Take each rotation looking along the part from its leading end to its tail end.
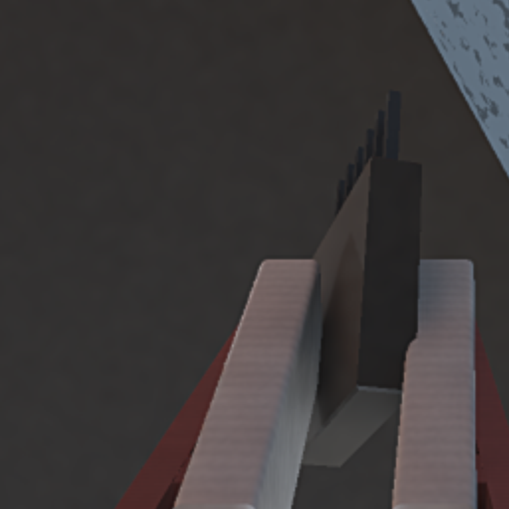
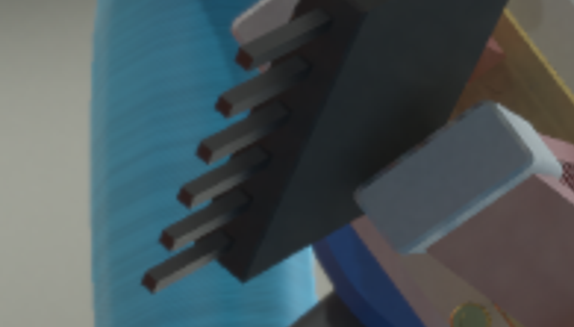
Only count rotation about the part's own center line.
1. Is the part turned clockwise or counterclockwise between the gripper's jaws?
counterclockwise
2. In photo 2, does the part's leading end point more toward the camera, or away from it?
toward
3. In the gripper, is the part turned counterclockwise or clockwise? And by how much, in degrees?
19° counterclockwise
